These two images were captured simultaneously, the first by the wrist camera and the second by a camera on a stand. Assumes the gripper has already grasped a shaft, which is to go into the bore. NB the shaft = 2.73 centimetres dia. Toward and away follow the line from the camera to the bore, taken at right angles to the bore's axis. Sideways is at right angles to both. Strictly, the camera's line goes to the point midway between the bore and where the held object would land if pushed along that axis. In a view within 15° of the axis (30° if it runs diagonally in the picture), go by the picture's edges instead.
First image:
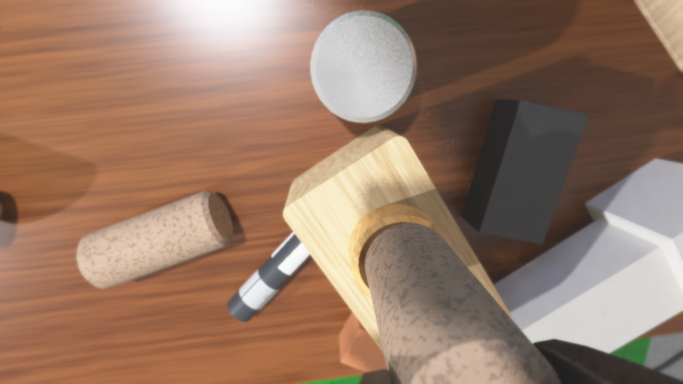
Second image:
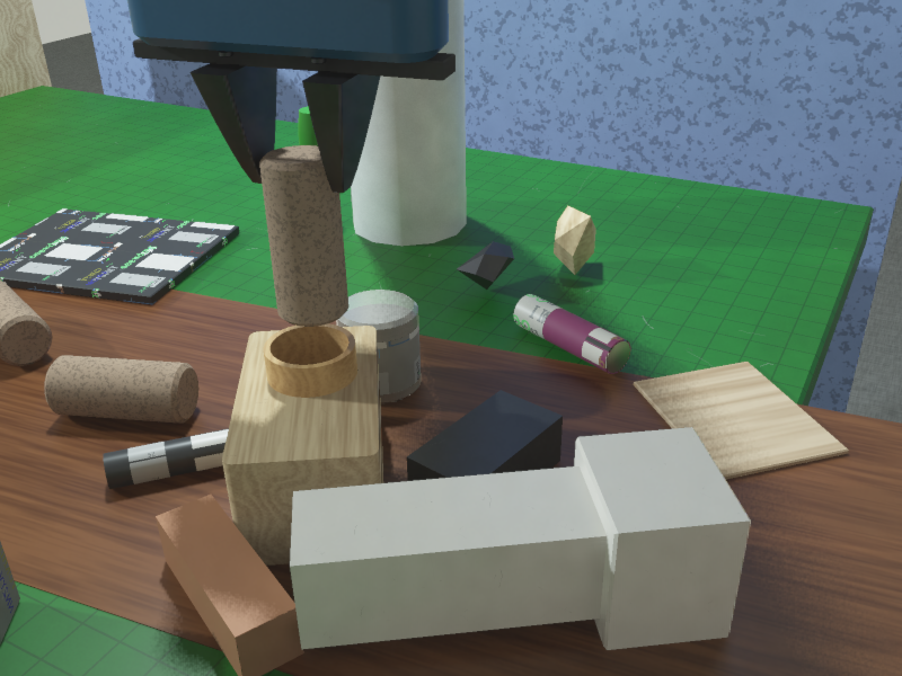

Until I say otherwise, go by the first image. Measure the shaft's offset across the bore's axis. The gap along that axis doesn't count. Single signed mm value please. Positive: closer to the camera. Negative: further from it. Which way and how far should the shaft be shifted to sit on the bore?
-5.4
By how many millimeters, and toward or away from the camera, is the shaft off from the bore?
5.4 mm toward the camera.
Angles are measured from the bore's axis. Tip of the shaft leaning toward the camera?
No
